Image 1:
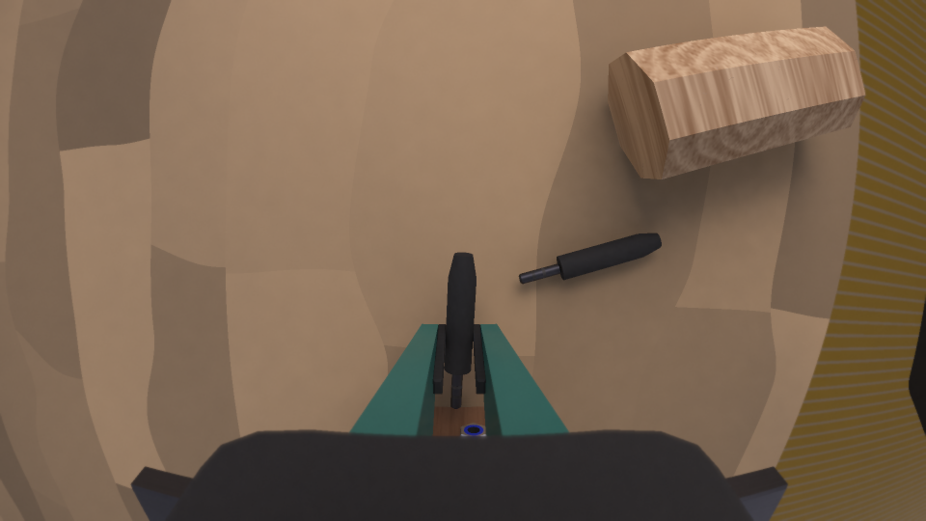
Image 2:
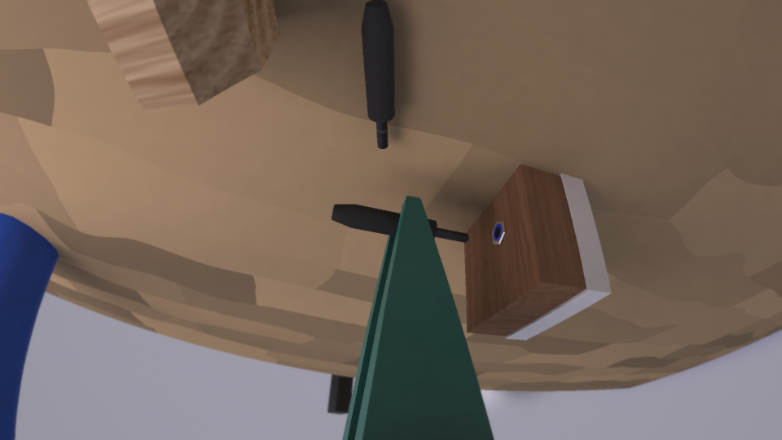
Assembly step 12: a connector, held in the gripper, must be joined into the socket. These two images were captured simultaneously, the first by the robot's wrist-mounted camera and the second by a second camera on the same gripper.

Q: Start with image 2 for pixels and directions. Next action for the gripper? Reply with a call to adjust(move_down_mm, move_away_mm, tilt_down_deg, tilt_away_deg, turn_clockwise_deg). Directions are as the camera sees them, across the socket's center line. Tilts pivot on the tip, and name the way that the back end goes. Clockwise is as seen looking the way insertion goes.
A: adjust(-4.4, -4.2, 0, 3, 0)
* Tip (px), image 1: x=455, y=407
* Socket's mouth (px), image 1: x=473, y=430
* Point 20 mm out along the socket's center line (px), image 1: x=474, y=377
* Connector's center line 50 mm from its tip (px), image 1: x=463, y=254
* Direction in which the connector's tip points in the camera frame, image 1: [-0.05, 0.97, 0.23]
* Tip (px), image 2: x=467, y=238
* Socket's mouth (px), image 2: x=497, y=232
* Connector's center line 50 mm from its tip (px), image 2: x=333, y=212
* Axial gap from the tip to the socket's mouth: 9.9 mm
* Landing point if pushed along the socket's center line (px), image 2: x=490, y=242
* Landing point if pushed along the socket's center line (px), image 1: x=455, y=432
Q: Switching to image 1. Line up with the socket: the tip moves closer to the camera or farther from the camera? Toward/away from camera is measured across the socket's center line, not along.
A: Farther
